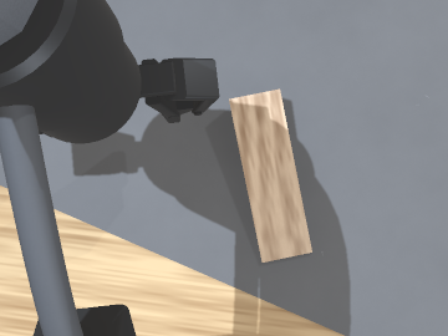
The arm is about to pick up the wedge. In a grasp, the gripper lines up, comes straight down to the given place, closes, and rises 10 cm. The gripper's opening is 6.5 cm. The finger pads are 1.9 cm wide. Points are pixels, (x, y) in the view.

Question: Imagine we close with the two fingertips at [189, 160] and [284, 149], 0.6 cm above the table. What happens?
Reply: A finger hits the wedge on the way in.
